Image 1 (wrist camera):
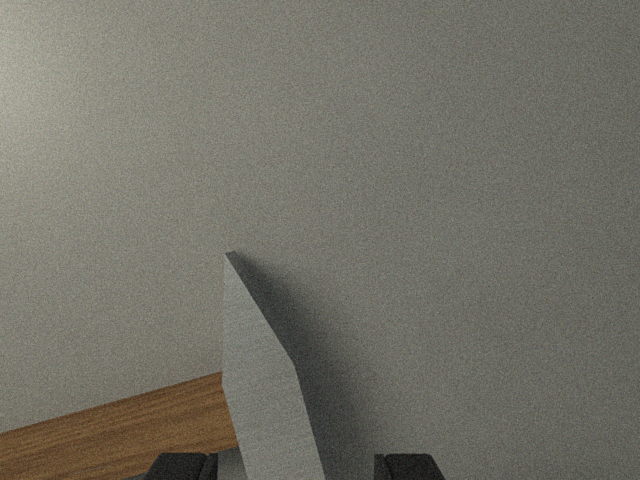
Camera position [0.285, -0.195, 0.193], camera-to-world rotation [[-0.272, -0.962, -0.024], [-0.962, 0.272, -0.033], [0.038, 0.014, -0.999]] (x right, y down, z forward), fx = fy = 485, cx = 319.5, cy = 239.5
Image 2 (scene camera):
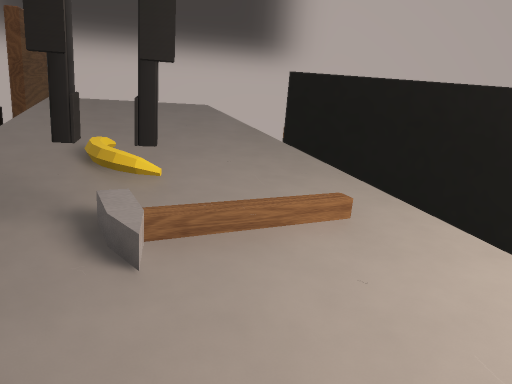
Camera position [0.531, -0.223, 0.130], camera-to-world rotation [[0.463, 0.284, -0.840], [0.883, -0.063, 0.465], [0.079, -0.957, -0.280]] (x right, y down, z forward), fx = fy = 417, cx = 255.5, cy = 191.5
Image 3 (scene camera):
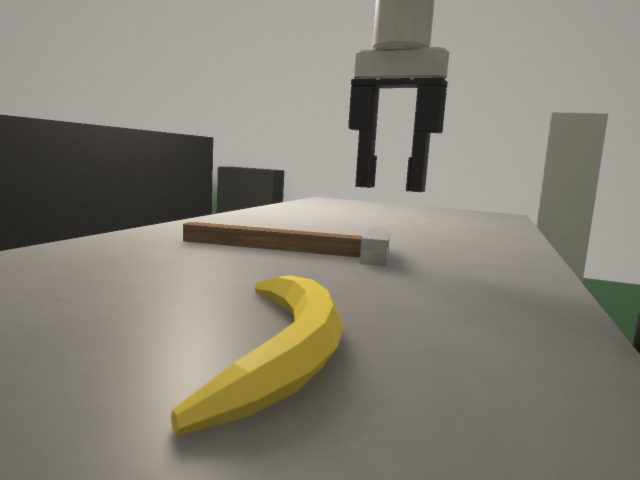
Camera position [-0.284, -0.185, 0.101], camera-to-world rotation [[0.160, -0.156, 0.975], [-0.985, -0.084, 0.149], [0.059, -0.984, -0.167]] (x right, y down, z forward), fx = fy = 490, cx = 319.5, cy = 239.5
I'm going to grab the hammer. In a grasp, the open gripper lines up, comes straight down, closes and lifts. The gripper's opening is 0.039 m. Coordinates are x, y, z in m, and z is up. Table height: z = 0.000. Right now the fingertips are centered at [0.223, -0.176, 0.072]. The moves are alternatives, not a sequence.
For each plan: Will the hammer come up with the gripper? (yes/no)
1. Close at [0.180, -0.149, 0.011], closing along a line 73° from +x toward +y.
no
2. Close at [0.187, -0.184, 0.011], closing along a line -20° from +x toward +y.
no
